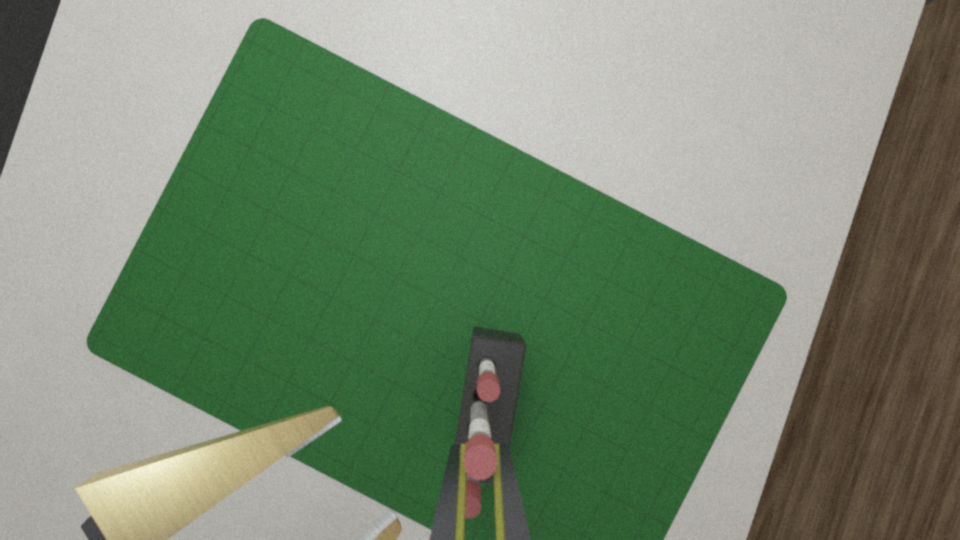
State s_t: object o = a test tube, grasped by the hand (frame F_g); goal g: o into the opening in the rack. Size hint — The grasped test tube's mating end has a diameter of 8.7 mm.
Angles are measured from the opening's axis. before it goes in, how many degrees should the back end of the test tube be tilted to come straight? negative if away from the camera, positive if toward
-8°
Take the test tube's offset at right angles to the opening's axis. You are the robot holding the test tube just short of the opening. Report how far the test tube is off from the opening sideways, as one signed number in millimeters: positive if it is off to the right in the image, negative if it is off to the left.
-2 mm
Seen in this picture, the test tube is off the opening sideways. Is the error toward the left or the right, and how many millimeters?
Toward the left, 2 mm
